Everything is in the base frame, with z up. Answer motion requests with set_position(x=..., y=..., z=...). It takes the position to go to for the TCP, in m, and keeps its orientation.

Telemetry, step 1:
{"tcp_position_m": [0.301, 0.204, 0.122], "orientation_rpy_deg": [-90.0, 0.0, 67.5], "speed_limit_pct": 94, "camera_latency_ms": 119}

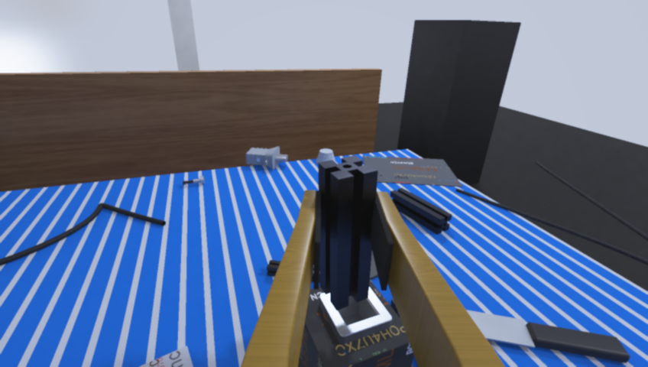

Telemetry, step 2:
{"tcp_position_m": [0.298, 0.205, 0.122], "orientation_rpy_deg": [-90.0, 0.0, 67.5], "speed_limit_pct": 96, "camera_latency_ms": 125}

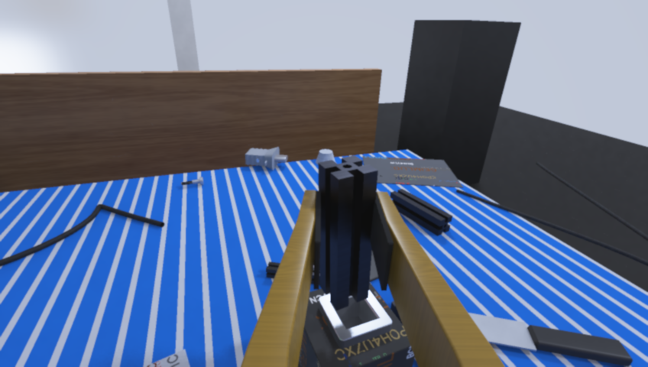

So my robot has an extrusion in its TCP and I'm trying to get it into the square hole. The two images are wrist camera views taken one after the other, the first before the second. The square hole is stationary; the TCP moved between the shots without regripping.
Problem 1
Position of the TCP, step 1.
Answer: [0.301, 0.204, 0.122]
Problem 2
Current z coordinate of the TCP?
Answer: 0.122 m
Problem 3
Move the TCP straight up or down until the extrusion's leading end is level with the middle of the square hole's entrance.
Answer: set_position(x=0.298, y=0.205, z=0.105)
